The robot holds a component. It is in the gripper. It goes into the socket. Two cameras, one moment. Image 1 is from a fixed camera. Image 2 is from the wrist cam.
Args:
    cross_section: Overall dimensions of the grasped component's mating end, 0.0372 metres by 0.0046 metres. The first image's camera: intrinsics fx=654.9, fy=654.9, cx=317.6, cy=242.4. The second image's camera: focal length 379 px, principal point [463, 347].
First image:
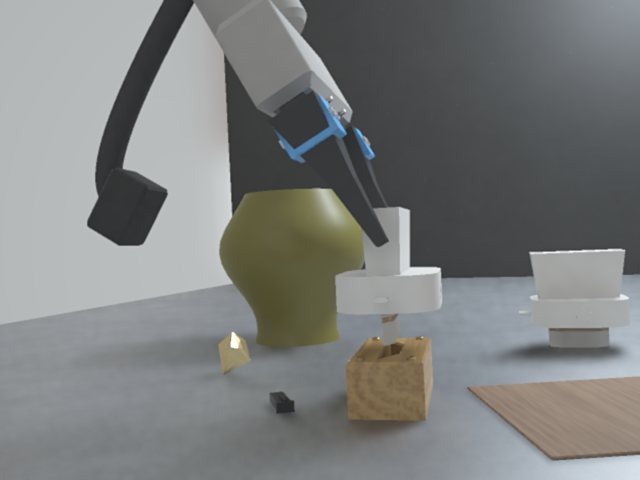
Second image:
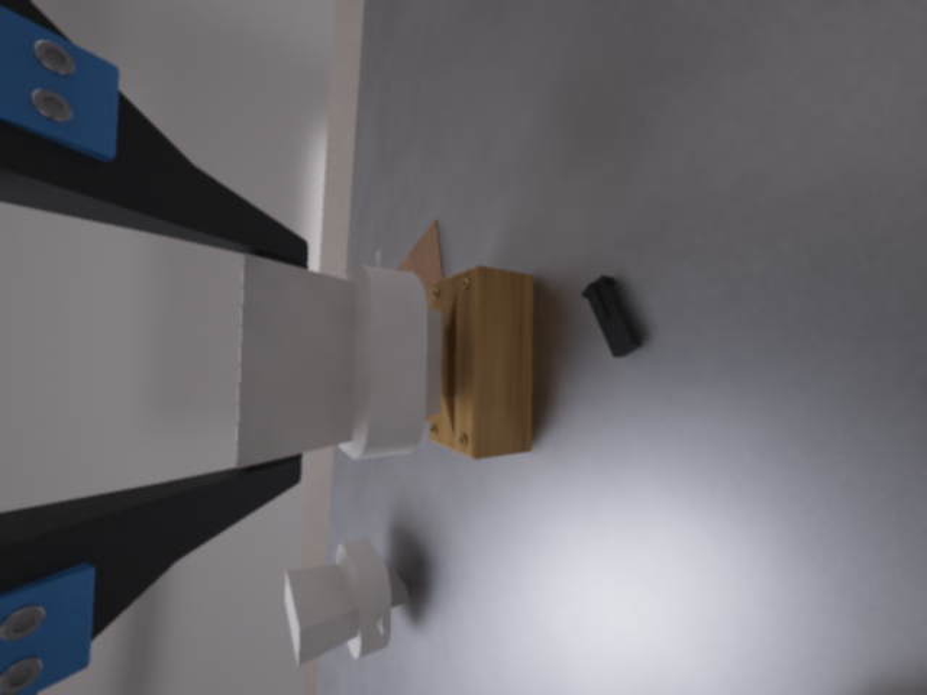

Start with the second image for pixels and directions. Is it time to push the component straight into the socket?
Yes. It's lined up and straight, so slide it straight in.
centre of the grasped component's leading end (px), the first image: [392, 339]
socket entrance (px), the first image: [393, 348]
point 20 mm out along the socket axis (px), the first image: [391, 307]
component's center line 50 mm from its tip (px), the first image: [387, 235]
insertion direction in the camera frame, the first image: [0.05, 1.00, 0.01]
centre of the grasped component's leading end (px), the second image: [438, 362]
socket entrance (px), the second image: [449, 362]
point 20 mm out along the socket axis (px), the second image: [398, 361]
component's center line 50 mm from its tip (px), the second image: [287, 360]
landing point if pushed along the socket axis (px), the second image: [449, 362]
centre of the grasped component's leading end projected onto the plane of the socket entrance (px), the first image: [393, 348]
